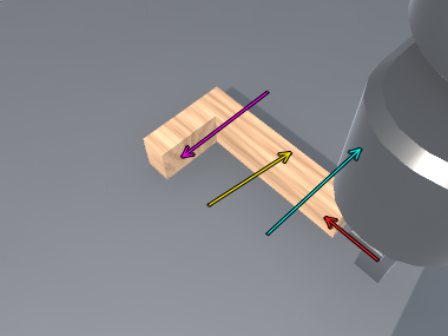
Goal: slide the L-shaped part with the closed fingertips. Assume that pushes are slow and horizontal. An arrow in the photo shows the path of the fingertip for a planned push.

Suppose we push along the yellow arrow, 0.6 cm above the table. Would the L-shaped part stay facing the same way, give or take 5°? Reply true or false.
false
